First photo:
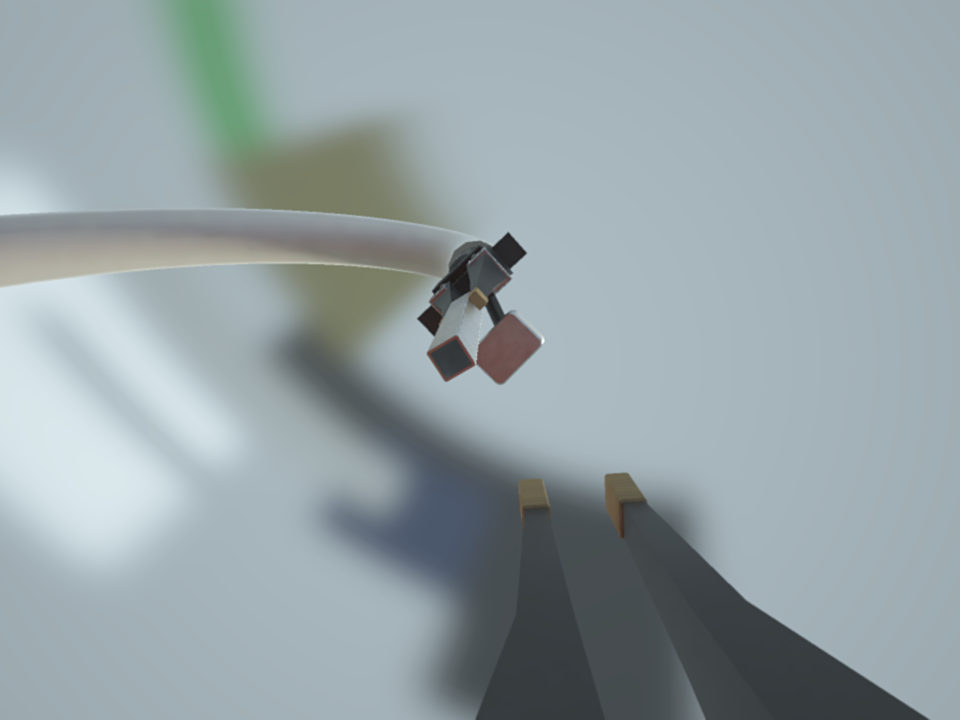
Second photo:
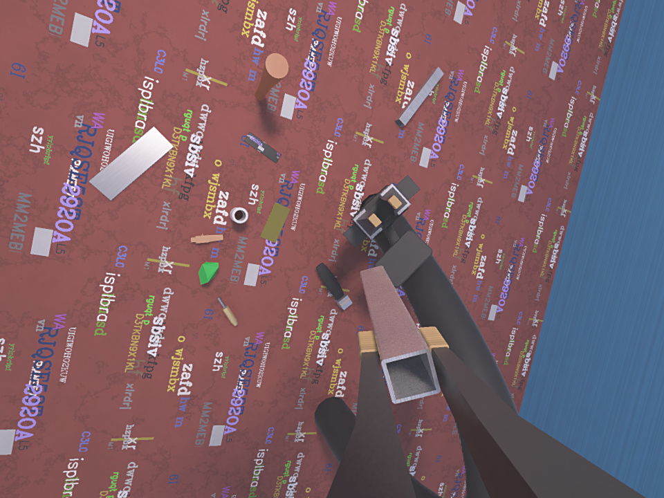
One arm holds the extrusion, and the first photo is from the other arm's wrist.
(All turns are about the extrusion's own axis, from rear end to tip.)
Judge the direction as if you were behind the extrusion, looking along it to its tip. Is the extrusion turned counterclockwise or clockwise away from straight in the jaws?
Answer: Counterclockwise
